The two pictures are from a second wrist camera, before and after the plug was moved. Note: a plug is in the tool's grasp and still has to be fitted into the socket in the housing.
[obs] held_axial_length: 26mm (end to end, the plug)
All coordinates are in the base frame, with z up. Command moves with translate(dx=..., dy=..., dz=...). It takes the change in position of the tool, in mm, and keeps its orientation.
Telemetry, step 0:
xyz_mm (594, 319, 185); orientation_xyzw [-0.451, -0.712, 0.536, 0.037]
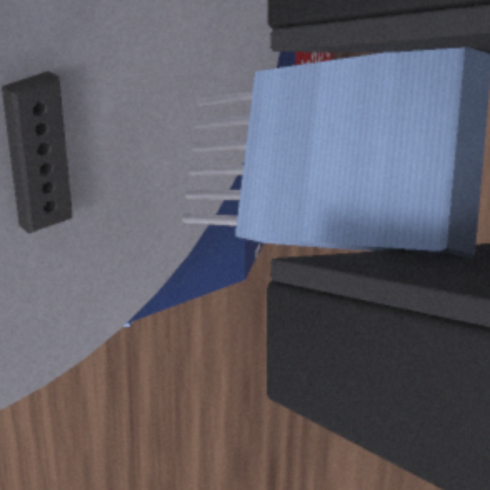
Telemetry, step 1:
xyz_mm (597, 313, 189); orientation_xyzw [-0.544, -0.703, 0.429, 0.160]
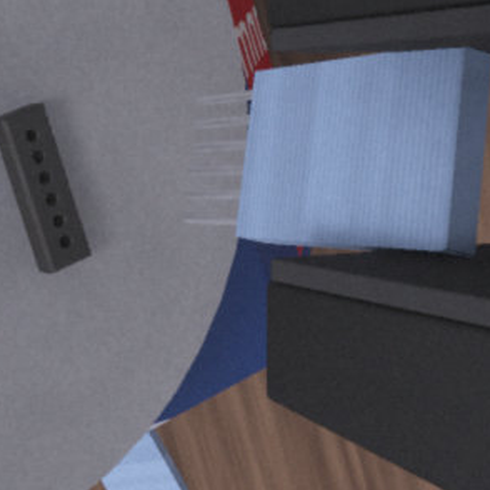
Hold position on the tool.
translate(dx=0, dy=0, dz=0)
